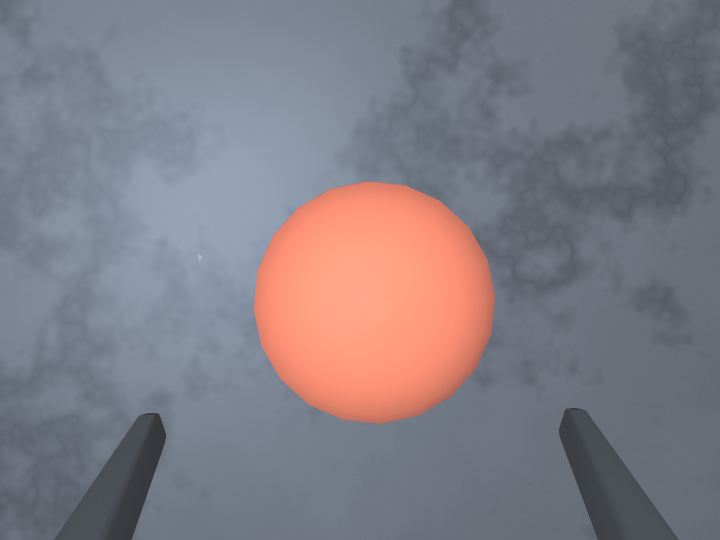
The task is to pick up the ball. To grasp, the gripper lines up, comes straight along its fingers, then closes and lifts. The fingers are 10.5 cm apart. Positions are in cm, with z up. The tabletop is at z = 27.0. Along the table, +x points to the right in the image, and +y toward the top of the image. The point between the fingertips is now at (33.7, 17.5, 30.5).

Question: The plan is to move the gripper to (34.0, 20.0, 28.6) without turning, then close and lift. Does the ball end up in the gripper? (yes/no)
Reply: yes

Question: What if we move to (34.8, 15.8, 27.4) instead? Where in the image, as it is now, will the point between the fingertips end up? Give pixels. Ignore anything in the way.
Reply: (395, 447)

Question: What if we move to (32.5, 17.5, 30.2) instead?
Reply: (317, 418)

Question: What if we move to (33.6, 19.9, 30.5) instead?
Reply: (356, 331)

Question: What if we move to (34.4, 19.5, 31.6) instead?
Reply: (392, 350)

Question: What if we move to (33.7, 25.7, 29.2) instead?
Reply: (362, 123)
